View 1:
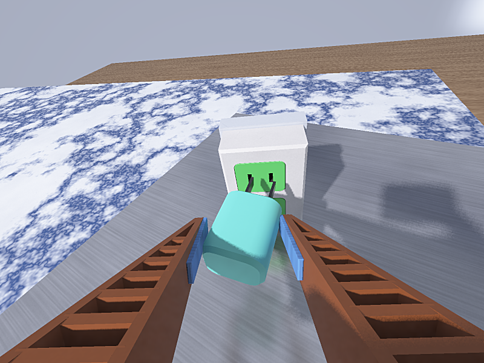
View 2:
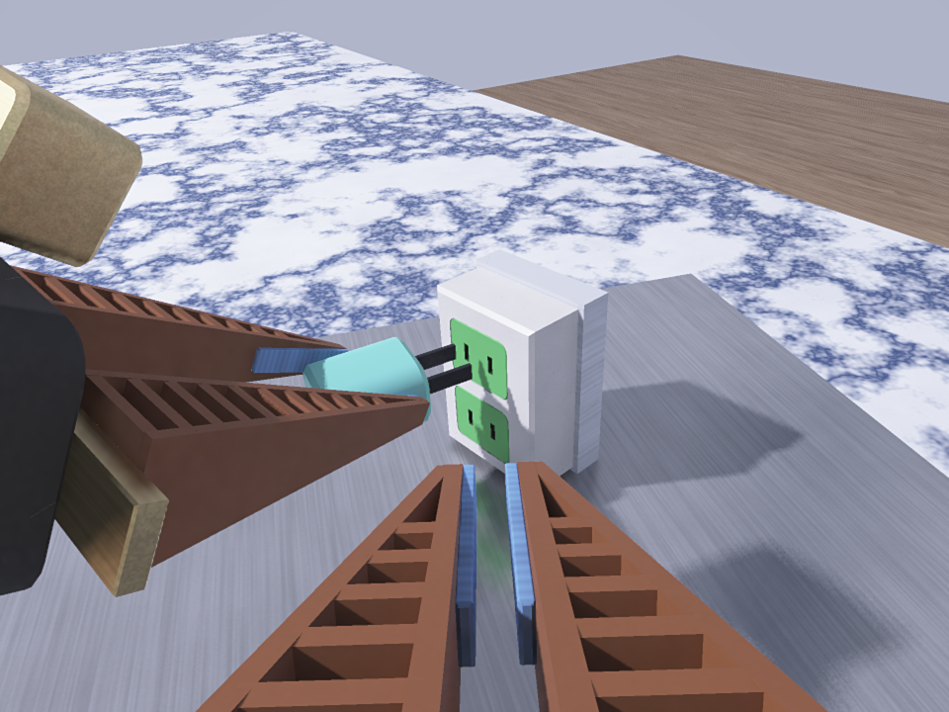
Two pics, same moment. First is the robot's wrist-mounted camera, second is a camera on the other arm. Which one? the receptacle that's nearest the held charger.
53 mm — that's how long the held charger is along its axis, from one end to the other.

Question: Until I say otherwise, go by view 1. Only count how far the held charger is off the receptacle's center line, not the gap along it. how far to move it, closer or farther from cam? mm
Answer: farther, 4.2 mm
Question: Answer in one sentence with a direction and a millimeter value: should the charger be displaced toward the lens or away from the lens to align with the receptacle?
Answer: It should be displaced 4.2 mm away from the lens.
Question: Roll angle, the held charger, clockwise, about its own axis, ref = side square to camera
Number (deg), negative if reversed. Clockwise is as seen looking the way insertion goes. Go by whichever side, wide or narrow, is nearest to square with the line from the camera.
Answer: -12
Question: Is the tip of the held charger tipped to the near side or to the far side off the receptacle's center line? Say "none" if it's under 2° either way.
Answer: Near side
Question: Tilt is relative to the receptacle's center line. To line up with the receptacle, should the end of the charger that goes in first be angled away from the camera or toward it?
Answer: away
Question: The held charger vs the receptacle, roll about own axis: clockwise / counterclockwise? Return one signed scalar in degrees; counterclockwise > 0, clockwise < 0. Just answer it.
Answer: -5
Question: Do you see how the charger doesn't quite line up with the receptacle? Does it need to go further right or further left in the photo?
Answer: It needs to go further left.
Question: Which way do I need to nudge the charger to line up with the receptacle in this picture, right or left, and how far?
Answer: Left, 1.8 mm
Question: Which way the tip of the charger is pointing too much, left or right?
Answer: It points too much to the right.
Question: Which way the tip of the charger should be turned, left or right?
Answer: It should be turned to the left.
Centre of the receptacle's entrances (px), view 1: (260, 178)
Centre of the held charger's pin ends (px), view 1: (263, 182)
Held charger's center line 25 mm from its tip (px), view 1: (250, 217)
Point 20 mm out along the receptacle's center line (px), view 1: (260, 202)
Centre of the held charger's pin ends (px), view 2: (463, 360)
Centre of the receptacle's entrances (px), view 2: (478, 358)
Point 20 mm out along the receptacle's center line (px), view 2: (435, 381)
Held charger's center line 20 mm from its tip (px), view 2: (410, 378)
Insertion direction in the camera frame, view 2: [0.74, -0.39, 0.55]
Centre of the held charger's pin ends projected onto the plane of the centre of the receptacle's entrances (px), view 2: (481, 351)
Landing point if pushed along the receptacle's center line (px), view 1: (263, 172)
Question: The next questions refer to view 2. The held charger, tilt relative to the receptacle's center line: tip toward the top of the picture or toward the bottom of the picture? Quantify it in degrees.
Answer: 8° down
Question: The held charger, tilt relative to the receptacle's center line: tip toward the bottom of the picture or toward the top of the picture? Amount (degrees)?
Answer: 8° down
